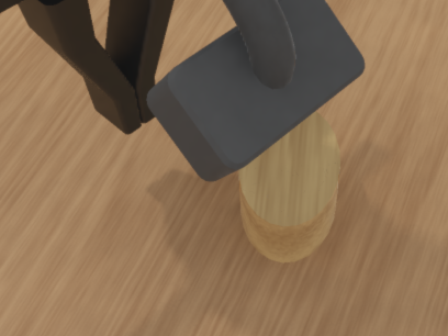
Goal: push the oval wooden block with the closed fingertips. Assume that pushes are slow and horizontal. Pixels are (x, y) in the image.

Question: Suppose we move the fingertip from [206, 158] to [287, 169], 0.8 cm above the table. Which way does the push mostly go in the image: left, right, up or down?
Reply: right

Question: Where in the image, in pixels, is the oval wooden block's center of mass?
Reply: [289, 181]

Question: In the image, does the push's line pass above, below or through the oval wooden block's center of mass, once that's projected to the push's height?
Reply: Above it

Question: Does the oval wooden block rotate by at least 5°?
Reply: Yes
